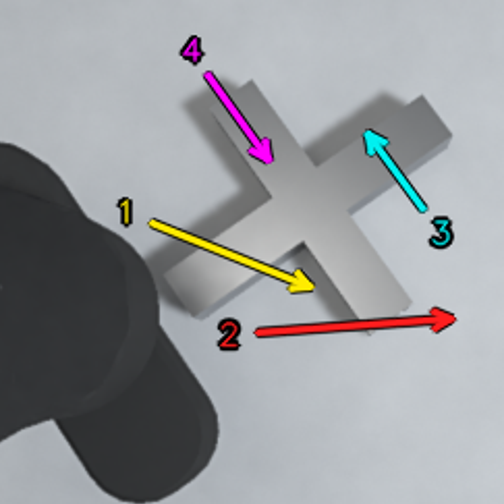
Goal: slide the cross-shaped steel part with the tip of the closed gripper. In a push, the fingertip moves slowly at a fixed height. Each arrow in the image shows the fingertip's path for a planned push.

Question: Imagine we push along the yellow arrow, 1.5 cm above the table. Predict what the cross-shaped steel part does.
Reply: It slides, and turns counterclockwise by about 40° (seen from above).
